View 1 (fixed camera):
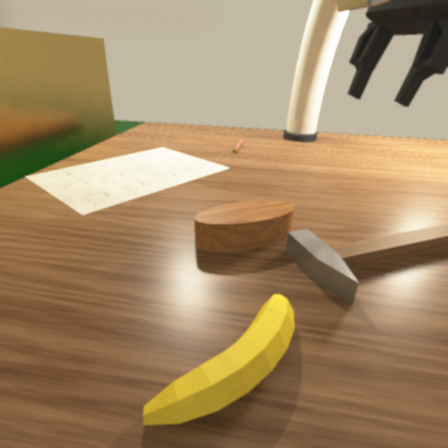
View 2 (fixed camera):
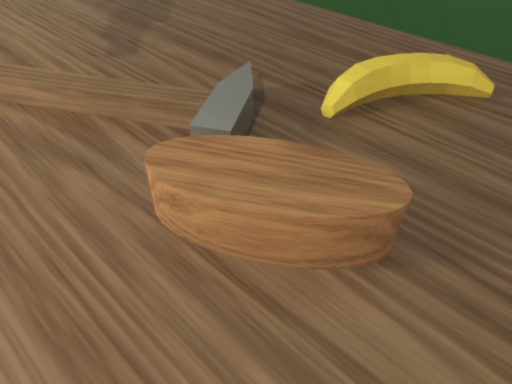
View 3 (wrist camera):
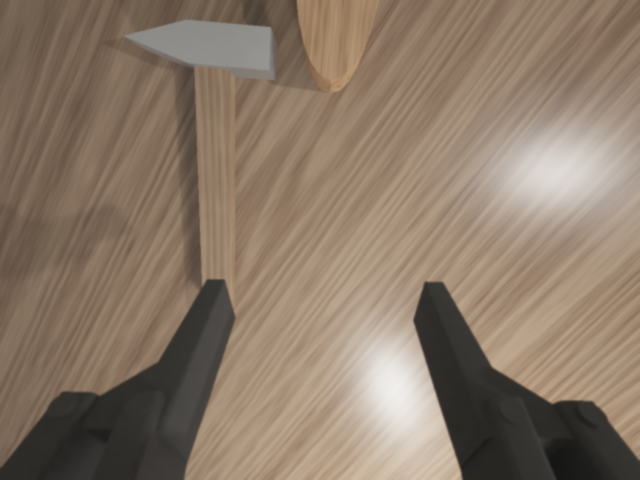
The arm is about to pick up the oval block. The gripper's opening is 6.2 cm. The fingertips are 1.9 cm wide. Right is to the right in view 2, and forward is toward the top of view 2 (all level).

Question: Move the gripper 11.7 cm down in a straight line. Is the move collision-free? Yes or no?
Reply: Yes
